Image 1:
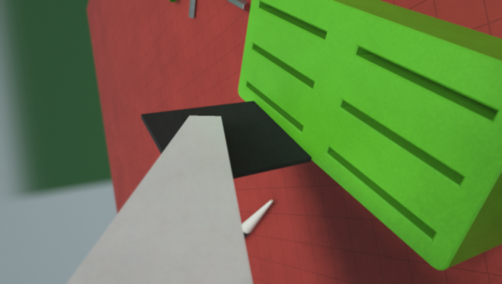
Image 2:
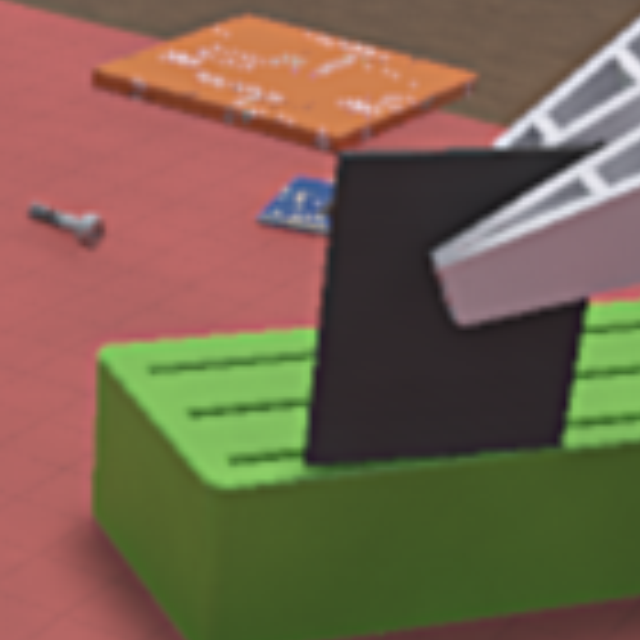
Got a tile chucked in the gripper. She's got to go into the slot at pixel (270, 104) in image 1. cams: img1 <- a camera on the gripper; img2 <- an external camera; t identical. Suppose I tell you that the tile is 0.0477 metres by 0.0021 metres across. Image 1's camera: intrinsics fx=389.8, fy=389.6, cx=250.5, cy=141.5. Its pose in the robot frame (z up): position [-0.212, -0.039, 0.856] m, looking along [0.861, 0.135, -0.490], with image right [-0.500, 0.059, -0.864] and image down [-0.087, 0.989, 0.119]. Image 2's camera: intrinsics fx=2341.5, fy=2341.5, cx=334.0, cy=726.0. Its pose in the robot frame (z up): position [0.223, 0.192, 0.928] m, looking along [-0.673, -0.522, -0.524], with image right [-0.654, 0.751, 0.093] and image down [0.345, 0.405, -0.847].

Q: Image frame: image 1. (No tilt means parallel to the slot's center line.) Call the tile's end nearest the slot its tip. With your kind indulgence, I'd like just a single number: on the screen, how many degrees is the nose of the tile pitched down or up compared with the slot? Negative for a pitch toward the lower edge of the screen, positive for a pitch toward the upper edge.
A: +2°
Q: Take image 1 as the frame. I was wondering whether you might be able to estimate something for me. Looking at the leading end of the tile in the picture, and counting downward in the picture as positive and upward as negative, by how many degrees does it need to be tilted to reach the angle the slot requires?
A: +2°
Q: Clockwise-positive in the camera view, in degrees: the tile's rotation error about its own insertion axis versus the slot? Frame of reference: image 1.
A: 3°
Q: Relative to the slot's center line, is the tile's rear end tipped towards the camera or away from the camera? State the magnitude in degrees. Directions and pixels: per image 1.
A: away, 1°
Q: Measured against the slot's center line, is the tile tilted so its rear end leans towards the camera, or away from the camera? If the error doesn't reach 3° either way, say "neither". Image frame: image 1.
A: neither
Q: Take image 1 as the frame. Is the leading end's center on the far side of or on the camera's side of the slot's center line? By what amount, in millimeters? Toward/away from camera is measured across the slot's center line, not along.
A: camera's side, 5.9 mm
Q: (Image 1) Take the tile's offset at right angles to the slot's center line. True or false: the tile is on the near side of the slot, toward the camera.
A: True
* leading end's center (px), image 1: (279, 128)
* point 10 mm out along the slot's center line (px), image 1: (251, 105)
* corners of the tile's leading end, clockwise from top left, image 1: (254, 100), (312, 157), (311, 161), (253, 104)
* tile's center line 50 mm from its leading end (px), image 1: (169, 146)
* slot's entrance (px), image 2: (362, 445)
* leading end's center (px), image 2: (434, 454)
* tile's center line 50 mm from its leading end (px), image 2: (476, 173)
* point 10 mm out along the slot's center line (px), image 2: (368, 391)
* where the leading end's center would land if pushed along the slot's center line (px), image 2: (434, 456)
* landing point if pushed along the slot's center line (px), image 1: (280, 128)
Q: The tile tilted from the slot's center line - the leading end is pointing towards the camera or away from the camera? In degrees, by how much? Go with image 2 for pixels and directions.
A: away, 2°
